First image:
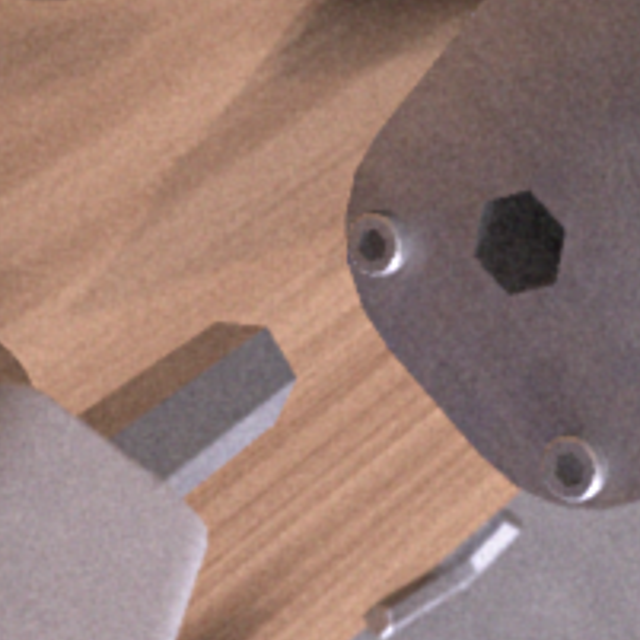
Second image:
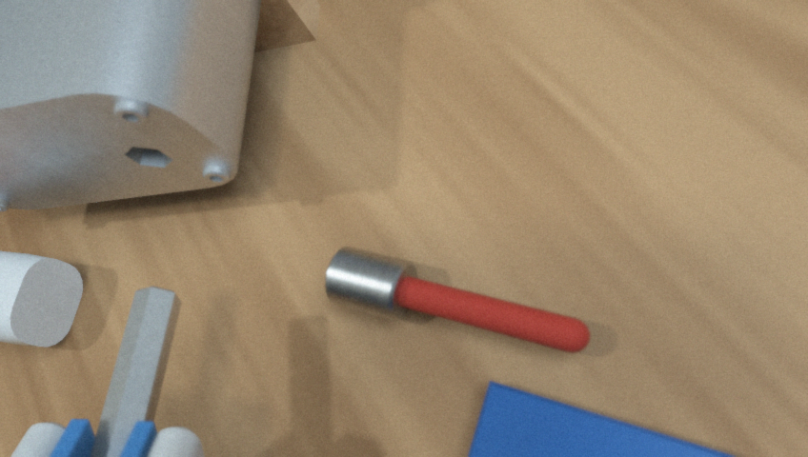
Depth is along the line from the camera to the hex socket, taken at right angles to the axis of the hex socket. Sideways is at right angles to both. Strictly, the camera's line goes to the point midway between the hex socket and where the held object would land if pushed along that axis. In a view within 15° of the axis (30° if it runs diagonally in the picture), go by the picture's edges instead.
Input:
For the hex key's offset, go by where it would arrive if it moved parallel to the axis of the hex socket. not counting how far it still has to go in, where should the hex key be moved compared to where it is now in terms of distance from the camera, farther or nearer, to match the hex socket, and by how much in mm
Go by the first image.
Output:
nearer, 5.7 mm
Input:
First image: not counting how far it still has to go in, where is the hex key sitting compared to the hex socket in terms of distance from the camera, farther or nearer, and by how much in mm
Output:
farther, 5.7 mm
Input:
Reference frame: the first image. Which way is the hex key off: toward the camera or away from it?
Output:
Away from the camera, 5.7 mm.
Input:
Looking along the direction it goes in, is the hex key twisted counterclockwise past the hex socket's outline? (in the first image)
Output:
No.
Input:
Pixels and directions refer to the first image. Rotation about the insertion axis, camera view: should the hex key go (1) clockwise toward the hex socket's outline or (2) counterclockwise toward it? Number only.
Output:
2
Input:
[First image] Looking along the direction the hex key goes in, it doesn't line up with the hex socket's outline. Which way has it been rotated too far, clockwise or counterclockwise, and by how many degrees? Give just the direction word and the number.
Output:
clockwise 19
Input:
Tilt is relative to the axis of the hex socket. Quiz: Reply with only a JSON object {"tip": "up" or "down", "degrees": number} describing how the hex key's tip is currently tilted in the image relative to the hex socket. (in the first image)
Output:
{"tip": "up", "degrees": 9}
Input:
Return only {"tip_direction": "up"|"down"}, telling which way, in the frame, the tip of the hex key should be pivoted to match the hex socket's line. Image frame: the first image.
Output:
{"tip_direction": "down"}
